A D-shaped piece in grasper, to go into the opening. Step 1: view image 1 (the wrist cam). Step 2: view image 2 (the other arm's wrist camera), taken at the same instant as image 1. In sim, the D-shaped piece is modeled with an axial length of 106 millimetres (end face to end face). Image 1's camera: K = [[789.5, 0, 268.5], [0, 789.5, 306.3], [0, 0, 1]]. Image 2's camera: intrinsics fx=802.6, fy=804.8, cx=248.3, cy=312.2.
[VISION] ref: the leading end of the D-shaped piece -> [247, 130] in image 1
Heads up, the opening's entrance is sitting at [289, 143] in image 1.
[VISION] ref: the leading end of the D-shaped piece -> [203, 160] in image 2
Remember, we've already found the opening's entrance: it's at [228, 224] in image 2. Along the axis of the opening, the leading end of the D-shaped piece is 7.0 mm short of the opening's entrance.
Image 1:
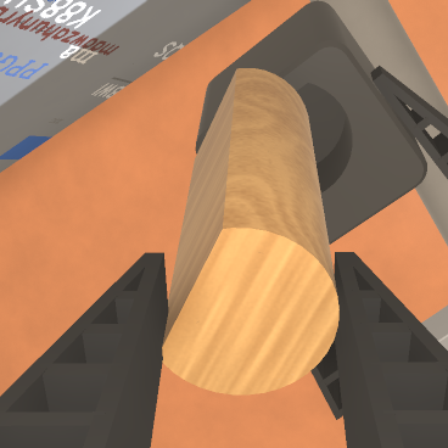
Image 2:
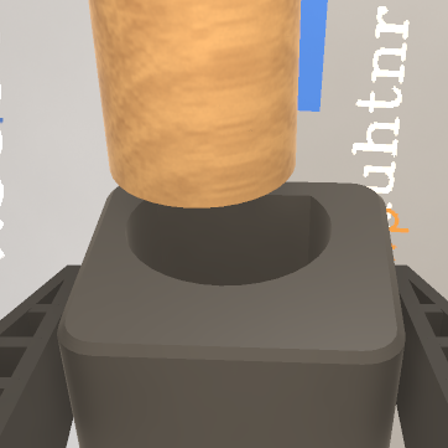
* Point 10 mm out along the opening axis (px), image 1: [290, 155]
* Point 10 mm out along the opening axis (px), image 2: [227, 179]
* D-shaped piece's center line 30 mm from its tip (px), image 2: [196, 10]
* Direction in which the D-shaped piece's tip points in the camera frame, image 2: [0.01, 0.79, 0.62]
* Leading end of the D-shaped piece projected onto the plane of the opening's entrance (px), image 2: [204, 190]
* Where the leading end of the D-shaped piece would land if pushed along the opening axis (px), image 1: [247, 122]
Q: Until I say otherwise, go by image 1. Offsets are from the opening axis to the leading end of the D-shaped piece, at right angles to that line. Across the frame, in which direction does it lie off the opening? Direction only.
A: left
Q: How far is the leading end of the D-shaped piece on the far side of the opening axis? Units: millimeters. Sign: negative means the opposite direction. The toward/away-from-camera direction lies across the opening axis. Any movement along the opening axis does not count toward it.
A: -7.2
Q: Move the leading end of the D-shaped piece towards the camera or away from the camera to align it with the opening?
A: Away
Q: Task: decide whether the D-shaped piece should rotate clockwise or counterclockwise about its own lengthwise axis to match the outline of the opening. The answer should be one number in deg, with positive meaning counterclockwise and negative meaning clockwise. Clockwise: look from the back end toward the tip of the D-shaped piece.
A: -26
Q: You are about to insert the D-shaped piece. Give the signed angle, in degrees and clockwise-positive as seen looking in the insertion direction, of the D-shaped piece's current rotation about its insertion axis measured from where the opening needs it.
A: -26°
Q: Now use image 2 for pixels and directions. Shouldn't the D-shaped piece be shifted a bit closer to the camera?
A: Yes
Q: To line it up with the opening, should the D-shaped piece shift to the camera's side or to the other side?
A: the camera's side
